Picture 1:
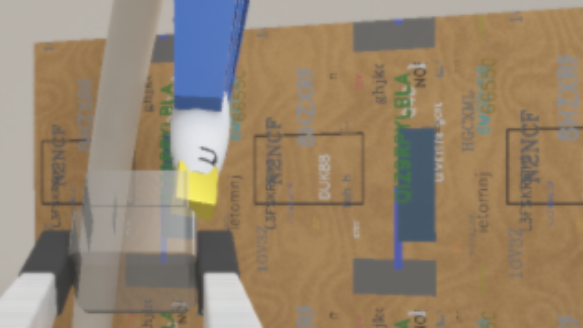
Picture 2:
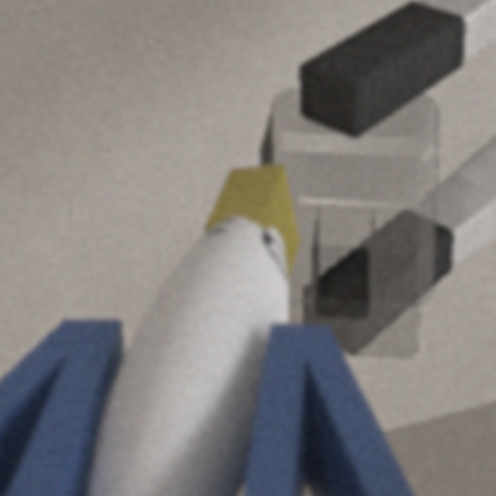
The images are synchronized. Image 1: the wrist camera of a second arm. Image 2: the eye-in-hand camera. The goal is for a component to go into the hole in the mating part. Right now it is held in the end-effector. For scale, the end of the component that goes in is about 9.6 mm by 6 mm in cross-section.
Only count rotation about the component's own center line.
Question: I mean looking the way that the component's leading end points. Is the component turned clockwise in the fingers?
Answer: no
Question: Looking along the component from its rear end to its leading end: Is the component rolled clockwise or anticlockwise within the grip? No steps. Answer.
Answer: anticlockwise
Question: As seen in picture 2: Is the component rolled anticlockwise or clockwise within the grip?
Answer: anticlockwise
